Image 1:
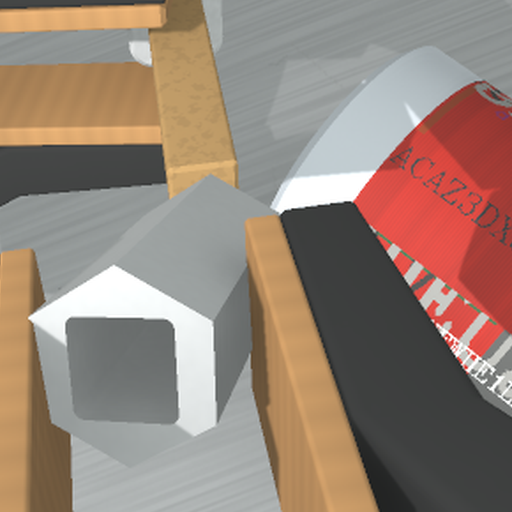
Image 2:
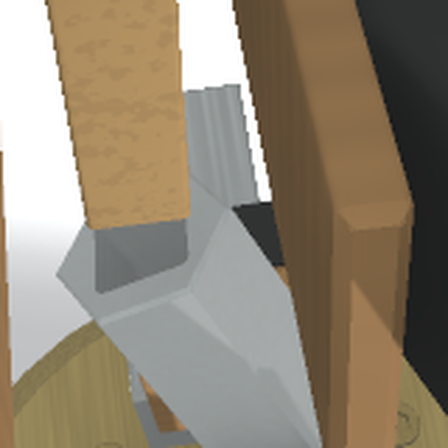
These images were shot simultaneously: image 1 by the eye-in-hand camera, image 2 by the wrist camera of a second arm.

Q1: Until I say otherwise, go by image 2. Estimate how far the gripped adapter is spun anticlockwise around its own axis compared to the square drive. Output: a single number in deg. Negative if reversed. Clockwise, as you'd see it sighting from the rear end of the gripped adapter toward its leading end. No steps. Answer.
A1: 0

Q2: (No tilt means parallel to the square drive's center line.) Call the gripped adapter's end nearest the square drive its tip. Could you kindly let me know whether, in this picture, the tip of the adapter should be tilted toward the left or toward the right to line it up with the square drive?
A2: The tip should be tilted toward the right.

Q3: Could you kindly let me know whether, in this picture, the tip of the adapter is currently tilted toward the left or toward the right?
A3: The tip is tilted toward the left.

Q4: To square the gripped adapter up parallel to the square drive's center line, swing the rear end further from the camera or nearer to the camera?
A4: further

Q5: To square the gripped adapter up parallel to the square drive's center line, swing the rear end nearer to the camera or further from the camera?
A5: further
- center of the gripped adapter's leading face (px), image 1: (213, 250)
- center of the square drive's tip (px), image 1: (204, 196)
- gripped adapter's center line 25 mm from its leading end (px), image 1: (136, 353)
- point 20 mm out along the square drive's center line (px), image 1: (229, 344)
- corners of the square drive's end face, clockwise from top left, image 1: (166, 170), (238, 161), (240, 221), (172, 229)
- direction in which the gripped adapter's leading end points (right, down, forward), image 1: [0.26, -0.41, 0.87]
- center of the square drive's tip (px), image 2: (134, 181)
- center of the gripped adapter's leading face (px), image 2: (139, 240)
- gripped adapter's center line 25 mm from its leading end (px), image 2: (293, 436)
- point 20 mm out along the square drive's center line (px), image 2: (150, 315)
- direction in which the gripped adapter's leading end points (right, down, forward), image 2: [-0.48, -0.65, -0.59]
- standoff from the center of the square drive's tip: 8 mm
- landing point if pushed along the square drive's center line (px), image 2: (132, 181)
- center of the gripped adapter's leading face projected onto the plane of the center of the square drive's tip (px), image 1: (204, 197)

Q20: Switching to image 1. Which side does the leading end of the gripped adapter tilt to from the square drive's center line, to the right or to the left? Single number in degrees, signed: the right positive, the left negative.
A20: 14

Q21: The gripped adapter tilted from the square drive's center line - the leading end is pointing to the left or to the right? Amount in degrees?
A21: right, 14°
